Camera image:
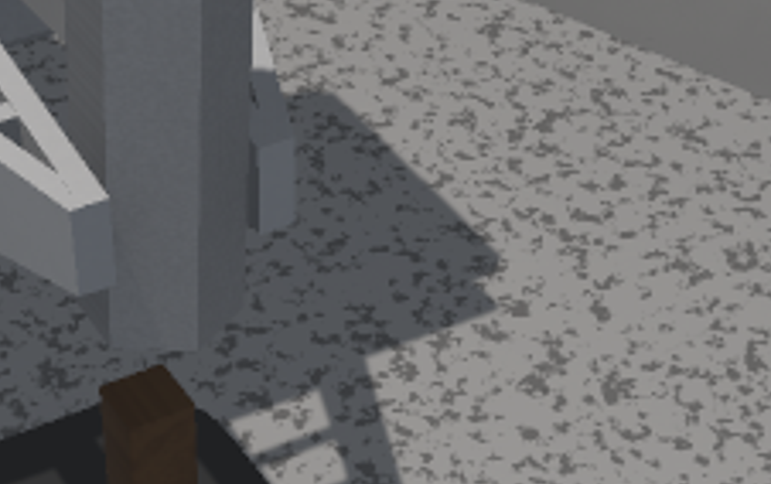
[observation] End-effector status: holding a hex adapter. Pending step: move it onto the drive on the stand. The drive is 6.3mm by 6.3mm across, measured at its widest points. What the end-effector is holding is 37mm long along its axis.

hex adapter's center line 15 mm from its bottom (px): [158, 153]

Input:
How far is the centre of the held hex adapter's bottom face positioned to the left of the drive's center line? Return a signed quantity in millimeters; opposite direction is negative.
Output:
-1.5
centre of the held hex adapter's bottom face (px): [159, 307]
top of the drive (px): [146, 395]
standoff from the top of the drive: 9.7 mm

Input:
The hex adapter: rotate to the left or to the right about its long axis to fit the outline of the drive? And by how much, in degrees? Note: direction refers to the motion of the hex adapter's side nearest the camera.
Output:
right, 1°
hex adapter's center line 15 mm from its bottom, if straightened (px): [150, 157]

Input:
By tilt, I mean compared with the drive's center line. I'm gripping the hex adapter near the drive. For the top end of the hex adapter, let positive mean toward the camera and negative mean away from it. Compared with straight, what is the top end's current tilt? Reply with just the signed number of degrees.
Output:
-2

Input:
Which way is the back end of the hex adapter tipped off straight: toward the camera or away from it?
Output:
The back end is tipped away from the camera.
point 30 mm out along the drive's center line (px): [127, 100]
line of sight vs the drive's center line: 48°
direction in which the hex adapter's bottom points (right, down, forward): [0.00, 0.77, 0.64]

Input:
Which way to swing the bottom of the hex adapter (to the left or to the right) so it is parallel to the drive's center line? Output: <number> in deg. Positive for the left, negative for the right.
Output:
-2

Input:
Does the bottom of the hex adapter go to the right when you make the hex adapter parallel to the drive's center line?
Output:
yes
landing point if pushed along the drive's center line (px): [164, 395]
